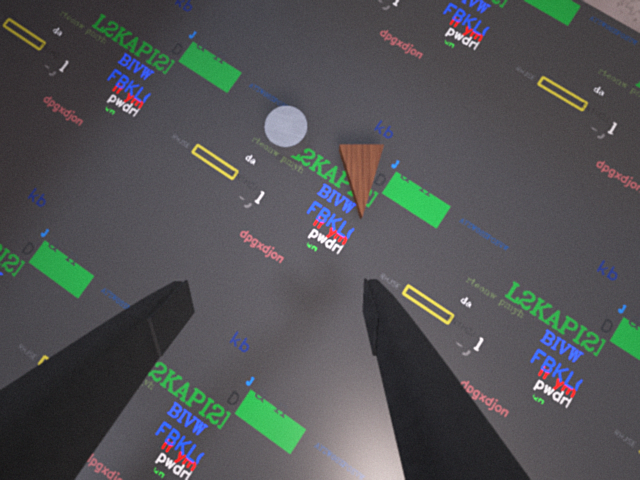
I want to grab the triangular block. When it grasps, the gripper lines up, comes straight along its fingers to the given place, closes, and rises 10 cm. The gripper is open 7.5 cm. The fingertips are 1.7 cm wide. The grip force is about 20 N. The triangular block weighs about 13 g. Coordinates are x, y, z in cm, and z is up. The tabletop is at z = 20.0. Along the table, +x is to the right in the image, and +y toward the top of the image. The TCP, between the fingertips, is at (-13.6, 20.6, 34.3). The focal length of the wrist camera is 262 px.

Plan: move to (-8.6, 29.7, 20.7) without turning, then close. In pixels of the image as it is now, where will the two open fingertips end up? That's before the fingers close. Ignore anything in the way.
(315, 183) and (392, 181)

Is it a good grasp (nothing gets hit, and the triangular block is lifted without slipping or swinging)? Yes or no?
Yes

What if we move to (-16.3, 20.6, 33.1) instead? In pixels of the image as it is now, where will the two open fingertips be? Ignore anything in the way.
(149, 292) and (303, 291)

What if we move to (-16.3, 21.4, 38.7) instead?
(16, 288) and (284, 285)

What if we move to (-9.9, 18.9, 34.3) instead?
(274, 335) and (449, 334)

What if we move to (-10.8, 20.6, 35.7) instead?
(244, 301) and (440, 299)

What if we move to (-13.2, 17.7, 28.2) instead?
(242, 327) and (356, 327)

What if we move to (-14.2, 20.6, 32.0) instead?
(203, 290) and (345, 289)

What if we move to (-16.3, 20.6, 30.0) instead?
(183, 286) and (307, 285)

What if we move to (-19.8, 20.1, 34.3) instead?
(51, 306) and (219, 304)
